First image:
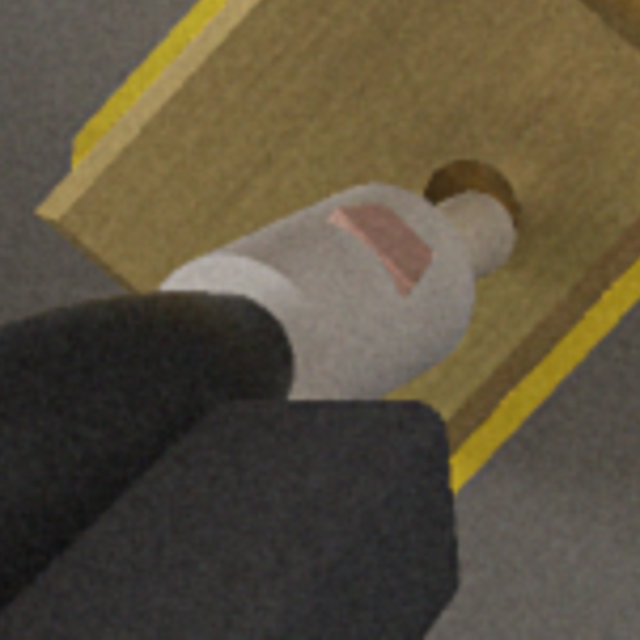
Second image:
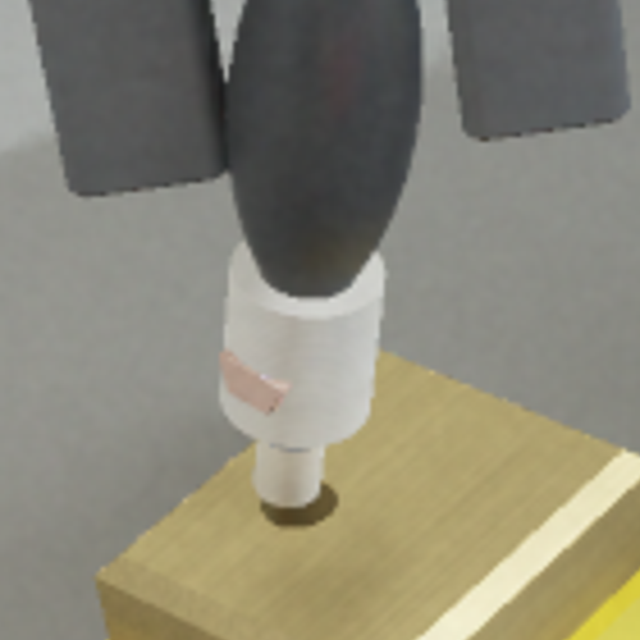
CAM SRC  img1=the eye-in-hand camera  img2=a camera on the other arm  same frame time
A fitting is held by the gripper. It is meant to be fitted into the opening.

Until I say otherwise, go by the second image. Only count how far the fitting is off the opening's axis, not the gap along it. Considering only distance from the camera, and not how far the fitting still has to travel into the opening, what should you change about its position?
Move it closer to the camera
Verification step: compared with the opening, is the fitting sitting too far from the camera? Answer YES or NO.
YES
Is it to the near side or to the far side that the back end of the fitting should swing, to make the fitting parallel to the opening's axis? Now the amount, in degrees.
far side, 2 deg
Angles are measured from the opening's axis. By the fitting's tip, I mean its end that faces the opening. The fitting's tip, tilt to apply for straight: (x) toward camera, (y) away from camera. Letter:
x
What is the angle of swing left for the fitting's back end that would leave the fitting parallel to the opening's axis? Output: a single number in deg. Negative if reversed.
12
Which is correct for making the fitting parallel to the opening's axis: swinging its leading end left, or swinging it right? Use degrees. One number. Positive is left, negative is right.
-12
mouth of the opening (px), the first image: x=468, y=207
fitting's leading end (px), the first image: x=478, y=231
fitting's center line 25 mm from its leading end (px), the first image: x=93, y=433
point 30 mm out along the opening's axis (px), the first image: x=141, y=476
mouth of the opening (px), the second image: x=299, y=502
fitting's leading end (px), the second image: x=286, y=486
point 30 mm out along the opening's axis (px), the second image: x=226, y=104
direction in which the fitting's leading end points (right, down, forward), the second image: [-0.06, 0.76, 0.64]
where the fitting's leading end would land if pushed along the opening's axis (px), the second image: x=288, y=493
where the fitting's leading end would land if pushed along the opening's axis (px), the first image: x=483, y=227
